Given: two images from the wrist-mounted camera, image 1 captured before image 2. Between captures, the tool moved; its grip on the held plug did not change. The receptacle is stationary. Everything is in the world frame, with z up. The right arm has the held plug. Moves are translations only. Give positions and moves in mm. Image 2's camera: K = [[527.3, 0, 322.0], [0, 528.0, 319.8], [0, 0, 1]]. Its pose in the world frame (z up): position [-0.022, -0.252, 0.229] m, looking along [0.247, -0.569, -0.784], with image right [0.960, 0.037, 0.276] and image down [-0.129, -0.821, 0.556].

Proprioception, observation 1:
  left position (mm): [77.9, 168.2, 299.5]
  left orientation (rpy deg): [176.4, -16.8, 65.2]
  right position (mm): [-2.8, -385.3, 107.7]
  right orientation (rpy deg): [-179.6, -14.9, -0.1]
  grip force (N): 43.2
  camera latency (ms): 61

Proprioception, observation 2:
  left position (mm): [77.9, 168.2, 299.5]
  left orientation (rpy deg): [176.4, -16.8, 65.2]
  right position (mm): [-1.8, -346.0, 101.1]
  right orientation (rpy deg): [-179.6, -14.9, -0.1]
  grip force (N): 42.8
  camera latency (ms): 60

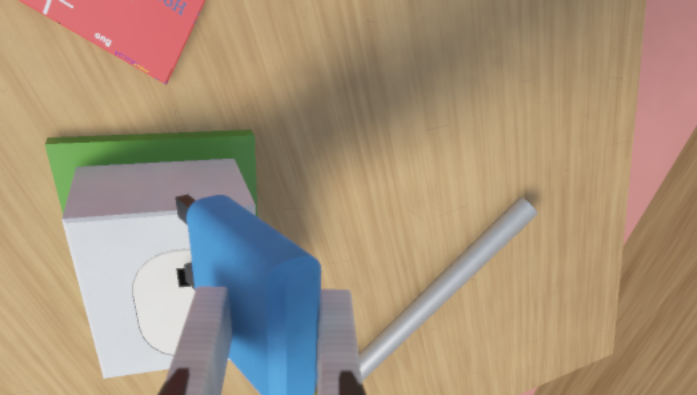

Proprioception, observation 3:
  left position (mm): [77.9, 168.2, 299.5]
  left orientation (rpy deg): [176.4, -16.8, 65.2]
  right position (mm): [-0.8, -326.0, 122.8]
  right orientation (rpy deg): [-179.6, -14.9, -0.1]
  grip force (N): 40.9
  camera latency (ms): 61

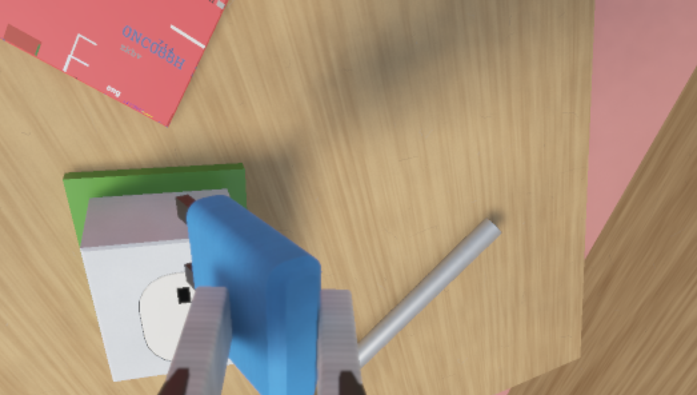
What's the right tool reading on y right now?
-326.0 mm
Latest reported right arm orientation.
[-179.6, -14.9, -0.1]
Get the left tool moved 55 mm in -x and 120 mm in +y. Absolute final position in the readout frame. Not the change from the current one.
[22.9, 288.2, 299.5]
